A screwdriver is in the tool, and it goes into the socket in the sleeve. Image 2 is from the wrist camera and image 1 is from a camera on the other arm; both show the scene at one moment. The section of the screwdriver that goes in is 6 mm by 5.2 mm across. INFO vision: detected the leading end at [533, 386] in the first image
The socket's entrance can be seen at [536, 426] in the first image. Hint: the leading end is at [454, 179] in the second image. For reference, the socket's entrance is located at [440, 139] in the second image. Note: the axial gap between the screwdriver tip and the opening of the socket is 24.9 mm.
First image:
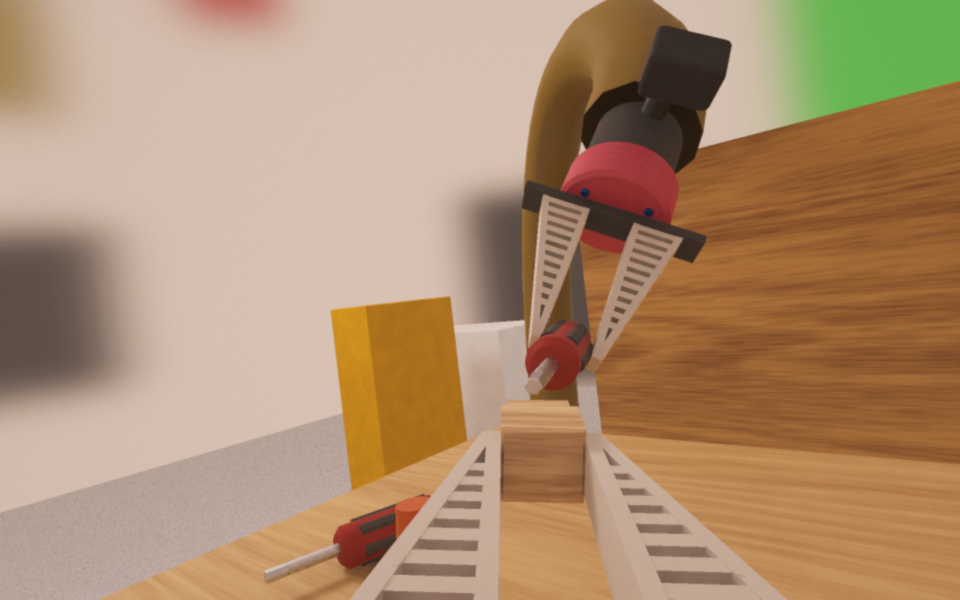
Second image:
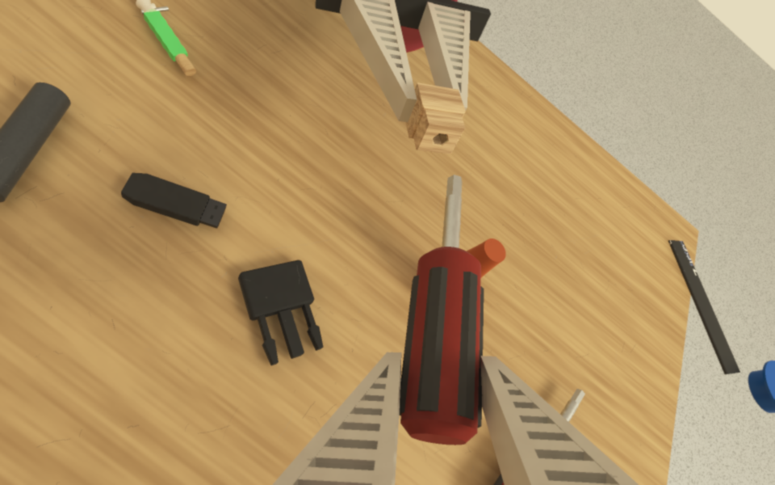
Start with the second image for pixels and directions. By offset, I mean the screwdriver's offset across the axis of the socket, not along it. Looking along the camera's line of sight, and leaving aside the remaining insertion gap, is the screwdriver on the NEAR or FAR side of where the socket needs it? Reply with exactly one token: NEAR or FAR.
NEAR
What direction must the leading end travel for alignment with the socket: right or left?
Left
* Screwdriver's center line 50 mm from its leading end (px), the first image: [556, 358]
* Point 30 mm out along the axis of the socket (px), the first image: [531, 391]
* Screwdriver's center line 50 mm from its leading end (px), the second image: [447, 295]
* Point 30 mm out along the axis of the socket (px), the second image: [454, 194]
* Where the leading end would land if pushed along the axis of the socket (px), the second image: [442, 133]
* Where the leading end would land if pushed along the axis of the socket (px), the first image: [537, 415]
